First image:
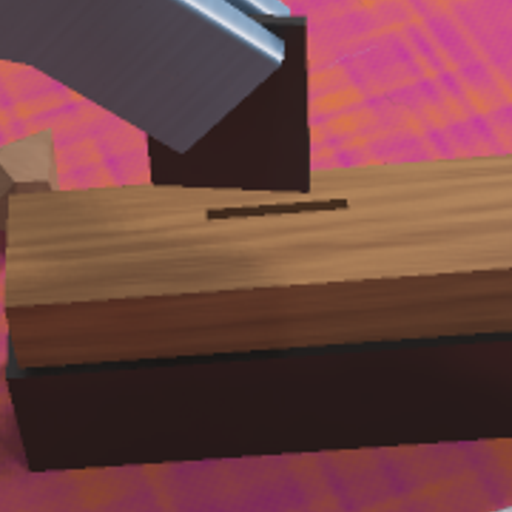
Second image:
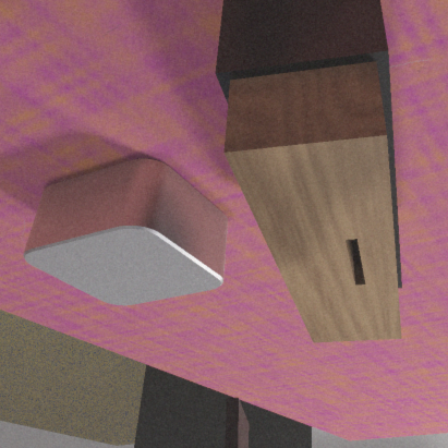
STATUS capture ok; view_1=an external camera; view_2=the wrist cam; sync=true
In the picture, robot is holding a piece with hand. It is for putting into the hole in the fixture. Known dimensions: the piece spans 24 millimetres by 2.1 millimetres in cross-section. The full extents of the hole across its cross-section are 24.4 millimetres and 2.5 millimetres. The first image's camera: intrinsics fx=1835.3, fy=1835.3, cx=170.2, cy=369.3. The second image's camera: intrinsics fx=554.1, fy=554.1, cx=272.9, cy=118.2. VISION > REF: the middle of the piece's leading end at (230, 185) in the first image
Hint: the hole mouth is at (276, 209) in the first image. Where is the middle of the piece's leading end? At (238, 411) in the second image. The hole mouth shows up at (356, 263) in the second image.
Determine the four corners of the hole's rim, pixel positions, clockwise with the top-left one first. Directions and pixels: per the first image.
(206, 209), (346, 198), (348, 208), (206, 220)
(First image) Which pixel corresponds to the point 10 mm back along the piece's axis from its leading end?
(227, 136)
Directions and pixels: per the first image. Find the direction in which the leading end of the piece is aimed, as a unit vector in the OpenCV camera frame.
[0.07, 0.65, 0.75]
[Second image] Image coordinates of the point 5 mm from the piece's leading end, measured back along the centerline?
(238, 441)
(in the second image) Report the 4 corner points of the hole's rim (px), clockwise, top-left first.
(345, 239), (357, 238), (365, 284), (355, 285)
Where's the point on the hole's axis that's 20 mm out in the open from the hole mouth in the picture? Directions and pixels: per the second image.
(364, 357)
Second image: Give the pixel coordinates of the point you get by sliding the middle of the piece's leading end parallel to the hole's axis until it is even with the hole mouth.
(246, 258)
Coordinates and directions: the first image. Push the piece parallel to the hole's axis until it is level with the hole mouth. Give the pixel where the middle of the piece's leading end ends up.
(243, 316)
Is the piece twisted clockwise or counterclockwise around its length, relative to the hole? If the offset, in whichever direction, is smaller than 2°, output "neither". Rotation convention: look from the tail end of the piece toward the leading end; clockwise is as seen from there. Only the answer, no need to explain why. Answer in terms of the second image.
clockwise
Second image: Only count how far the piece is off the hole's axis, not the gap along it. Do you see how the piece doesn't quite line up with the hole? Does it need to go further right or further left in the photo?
It needs to go further right.
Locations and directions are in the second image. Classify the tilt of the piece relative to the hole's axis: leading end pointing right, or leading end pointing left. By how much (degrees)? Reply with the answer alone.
left, 2°
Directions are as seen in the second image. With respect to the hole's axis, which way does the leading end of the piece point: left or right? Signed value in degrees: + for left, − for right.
2
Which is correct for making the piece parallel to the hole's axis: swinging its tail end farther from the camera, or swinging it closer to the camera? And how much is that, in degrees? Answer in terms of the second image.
closer, 1°
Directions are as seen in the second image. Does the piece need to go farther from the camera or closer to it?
Farther from the camera, by 3 mm.
